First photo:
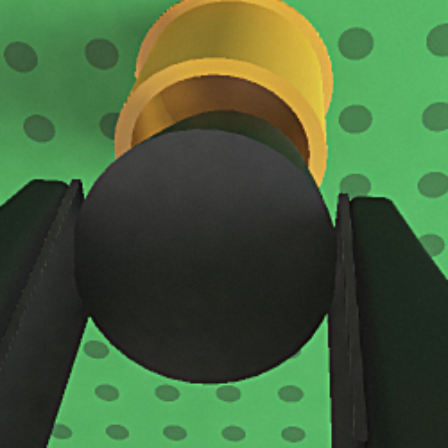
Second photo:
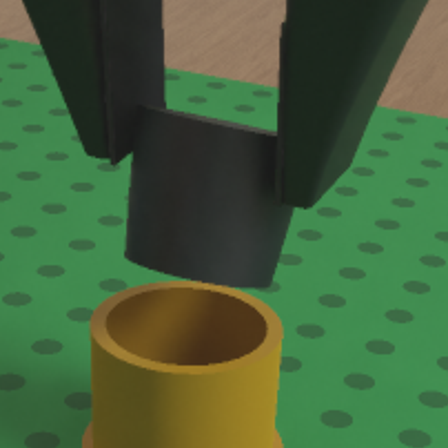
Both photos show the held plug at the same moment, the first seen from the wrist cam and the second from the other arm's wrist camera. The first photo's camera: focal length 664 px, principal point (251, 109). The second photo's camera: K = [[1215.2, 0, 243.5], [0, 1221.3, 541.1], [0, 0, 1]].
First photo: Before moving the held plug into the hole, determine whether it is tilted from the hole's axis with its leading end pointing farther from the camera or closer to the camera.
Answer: Farther
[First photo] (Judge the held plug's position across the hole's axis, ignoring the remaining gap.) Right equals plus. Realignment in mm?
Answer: -2 mm
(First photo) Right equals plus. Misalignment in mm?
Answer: 2 mm
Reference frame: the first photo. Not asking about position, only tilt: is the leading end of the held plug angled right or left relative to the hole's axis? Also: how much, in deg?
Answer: Right, 3°
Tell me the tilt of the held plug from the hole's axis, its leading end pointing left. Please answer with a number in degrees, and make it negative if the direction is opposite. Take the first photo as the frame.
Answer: -3
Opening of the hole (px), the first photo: (219, 155)
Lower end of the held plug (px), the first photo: (224, 196)
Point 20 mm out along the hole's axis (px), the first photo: (203, 237)
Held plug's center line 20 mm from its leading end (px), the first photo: (208, 247)
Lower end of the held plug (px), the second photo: (198, 270)
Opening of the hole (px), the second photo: (186, 324)
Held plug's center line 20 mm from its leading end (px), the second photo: (220, 147)
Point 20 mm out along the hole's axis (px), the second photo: (190, 215)
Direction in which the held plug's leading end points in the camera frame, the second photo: [-0.20, 0.92, 0.34]
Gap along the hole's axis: 11 mm
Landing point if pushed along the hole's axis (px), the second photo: (196, 327)
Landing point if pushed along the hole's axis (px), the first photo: (231, 155)
